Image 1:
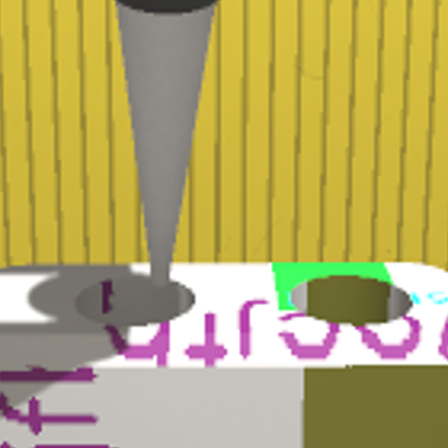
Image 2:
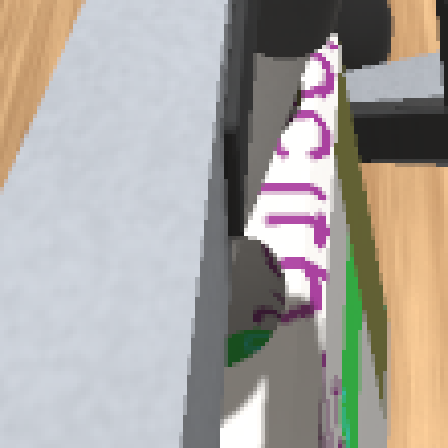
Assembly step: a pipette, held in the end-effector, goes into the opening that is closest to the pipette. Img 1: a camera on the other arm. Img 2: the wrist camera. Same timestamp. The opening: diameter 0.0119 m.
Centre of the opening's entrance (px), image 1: [135, 299]
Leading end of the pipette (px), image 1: [160, 280]
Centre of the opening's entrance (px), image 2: [227, 298]
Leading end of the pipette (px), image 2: [226, 257]
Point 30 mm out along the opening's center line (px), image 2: [174, 71]
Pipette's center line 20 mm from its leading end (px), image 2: [258, 104]
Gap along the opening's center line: 2.0 mm
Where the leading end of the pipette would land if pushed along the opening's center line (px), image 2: [229, 271]
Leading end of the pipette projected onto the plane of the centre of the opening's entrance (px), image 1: [160, 299]
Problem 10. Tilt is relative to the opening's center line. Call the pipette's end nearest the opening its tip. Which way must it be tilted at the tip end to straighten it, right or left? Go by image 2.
right
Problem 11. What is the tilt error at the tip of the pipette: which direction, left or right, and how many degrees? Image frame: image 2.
Left, 18°
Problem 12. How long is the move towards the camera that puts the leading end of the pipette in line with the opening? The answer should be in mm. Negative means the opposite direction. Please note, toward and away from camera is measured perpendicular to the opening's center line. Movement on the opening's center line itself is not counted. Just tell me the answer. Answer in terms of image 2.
+2.4
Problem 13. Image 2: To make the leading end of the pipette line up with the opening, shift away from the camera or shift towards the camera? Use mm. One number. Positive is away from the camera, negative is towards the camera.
-2.4
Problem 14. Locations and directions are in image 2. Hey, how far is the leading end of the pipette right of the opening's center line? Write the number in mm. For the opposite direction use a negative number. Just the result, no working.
+0.8
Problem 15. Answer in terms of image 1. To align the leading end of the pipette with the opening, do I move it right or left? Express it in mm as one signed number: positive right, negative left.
-2.5
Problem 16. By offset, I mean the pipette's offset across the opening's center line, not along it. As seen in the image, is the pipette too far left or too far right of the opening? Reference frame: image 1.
Too far right
